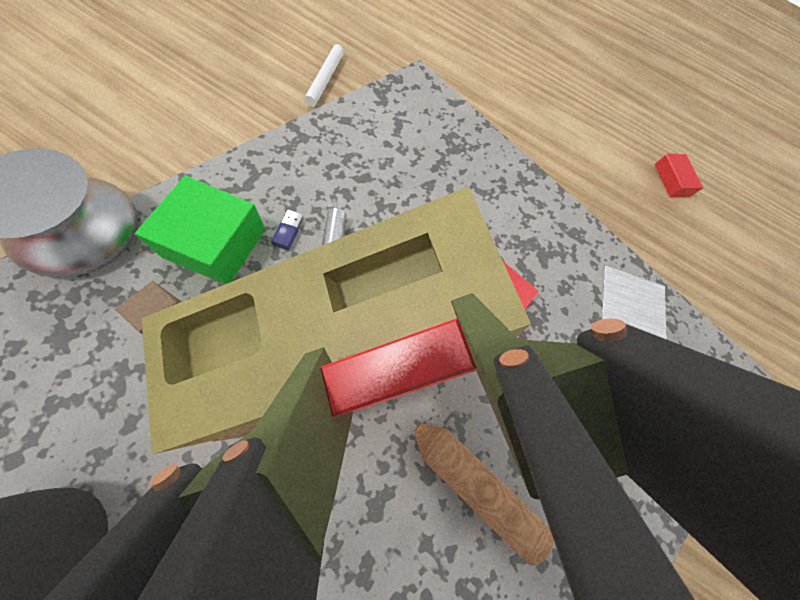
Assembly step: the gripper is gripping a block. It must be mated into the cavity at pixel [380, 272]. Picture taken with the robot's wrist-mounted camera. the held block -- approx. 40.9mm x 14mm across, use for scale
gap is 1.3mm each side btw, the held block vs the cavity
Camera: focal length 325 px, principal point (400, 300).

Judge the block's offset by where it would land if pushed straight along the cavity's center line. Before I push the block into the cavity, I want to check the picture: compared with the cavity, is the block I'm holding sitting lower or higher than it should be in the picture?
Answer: lower

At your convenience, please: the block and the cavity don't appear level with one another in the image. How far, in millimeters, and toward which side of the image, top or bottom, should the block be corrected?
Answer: Toward the top, 36.0 mm

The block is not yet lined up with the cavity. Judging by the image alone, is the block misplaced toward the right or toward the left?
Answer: Toward the right

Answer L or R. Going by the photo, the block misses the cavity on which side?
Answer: R
